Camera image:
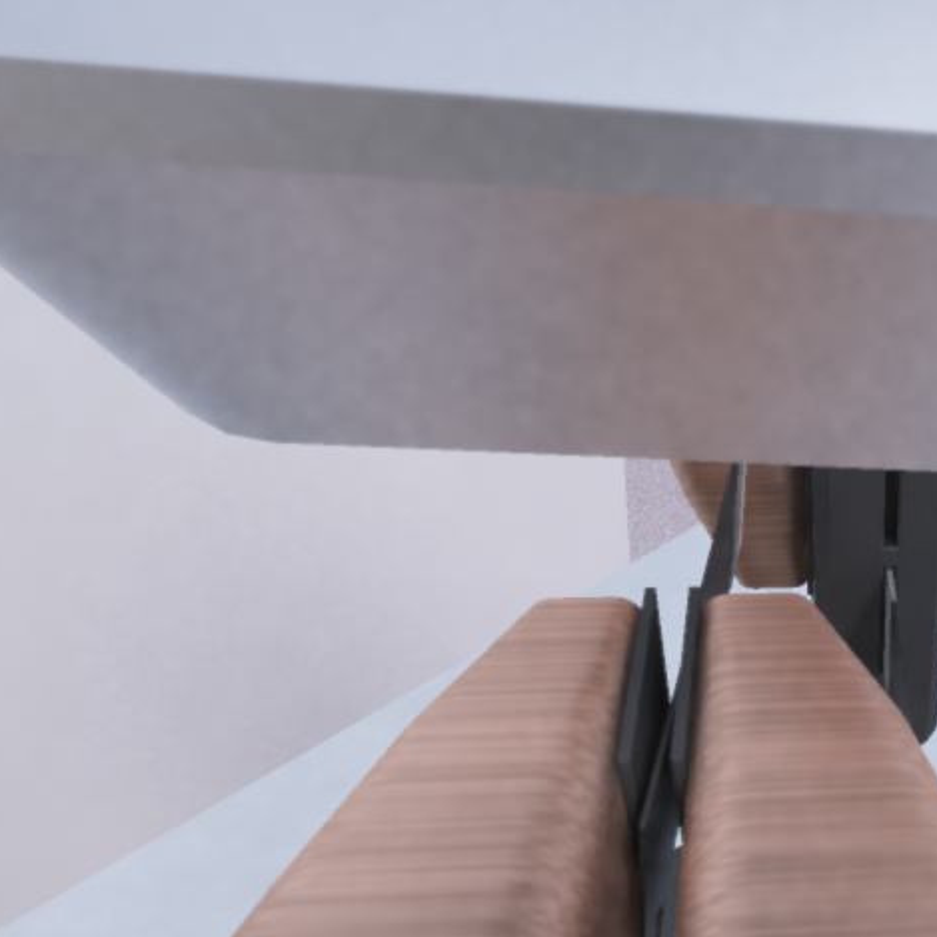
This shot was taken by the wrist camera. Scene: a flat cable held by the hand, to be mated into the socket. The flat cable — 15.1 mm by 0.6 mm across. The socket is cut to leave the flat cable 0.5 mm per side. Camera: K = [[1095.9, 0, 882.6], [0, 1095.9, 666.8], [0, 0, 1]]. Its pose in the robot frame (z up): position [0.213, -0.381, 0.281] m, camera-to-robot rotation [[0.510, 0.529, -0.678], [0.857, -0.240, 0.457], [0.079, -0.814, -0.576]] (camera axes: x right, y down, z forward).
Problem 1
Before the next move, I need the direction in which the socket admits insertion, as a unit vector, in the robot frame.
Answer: [-0.90, 0.44, 0.05]
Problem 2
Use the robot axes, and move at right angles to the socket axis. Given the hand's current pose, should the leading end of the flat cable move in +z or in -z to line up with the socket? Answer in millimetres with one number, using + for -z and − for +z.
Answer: 1.9
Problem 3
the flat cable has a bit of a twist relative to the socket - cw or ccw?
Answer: cw
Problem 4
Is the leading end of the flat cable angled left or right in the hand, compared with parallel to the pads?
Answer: Right
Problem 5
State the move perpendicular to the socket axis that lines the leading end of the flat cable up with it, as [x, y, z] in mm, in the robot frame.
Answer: [7.1, 14.8, -1.9]
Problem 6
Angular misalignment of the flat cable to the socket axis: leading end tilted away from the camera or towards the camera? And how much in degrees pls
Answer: 2° away
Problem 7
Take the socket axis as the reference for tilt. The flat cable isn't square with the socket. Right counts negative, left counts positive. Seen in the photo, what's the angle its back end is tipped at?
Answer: 5°
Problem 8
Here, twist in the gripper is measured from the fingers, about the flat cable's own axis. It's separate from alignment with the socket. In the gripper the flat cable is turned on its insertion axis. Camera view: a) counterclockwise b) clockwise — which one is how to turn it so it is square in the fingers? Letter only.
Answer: a
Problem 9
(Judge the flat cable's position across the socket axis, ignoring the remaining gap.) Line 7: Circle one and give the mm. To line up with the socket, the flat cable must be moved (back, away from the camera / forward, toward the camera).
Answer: Back, away from the camera, 3.6 mm
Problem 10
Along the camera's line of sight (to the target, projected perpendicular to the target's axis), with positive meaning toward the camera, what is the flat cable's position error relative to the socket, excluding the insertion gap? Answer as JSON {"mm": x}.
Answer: {"mm": 3.6}
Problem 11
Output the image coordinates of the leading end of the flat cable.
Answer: (742, 478)
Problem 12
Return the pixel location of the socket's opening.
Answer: (892, 486)
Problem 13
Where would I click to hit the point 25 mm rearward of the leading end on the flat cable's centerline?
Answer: (711, 610)
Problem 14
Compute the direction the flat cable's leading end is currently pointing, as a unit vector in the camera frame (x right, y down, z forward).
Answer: [0.01, -0.60, 0.80]
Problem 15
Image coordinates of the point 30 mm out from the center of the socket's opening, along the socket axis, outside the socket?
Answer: (920, 652)
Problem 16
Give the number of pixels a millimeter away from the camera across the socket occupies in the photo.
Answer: 7.9
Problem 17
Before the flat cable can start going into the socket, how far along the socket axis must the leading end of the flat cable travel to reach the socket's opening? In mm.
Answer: 2.8 mm
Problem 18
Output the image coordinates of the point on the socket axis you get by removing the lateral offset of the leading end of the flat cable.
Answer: (894, 499)
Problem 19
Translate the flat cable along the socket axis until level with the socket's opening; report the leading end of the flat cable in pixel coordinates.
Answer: (743, 466)
